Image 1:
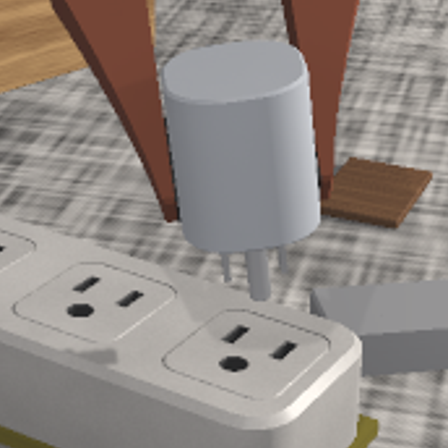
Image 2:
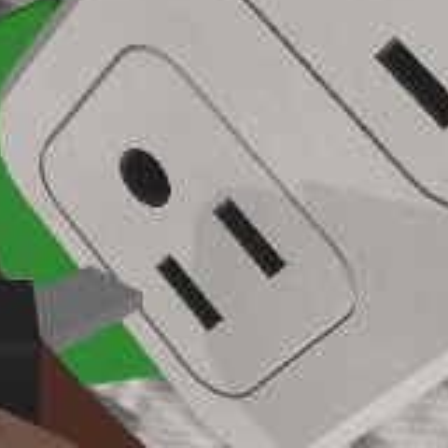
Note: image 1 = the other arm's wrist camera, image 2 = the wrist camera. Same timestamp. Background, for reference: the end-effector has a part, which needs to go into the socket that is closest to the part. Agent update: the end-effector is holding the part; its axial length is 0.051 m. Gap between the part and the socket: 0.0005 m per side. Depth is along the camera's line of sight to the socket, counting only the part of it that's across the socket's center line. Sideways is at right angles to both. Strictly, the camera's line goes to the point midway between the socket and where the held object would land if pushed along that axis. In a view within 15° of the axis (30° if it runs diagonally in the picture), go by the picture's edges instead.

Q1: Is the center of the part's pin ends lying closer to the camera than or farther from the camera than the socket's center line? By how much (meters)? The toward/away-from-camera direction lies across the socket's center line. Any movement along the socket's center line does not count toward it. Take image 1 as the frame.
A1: 0.0005 m farther
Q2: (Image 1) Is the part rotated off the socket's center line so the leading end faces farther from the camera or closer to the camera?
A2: farther
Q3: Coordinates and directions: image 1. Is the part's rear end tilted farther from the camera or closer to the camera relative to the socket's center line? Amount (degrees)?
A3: 2° closer
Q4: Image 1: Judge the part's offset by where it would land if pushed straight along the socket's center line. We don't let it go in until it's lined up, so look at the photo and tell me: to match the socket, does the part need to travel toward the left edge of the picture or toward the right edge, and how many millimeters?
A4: Toward the left edge, 1.7 mm
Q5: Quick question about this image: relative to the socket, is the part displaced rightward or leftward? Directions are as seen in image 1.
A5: It's displaced rightward.
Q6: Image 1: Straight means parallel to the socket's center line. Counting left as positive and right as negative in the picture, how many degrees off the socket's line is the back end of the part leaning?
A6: 8°
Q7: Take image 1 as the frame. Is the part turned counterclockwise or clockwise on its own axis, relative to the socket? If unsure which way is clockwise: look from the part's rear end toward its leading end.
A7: counterclockwise
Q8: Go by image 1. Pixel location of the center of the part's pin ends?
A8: [257, 283]
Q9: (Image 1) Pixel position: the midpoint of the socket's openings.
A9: [247, 352]
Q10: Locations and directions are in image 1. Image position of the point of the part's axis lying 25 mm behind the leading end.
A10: [246, 182]
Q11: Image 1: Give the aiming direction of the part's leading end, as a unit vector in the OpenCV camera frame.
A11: [0.09, 0.89, 0.44]
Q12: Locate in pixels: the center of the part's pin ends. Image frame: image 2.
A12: [75, 321]
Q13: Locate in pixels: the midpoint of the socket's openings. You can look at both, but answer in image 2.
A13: [183, 224]
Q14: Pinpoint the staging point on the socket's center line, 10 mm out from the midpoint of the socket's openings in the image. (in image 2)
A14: [120, 270]
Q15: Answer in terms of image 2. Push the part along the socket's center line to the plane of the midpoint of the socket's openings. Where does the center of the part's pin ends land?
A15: [186, 239]
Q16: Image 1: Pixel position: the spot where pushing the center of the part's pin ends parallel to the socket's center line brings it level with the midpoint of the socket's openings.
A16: [255, 351]
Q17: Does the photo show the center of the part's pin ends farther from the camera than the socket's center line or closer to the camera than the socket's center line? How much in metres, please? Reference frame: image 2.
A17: 0.0011 m farther
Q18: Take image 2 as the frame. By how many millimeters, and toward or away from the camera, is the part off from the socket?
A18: 1.1 mm away from the camera.
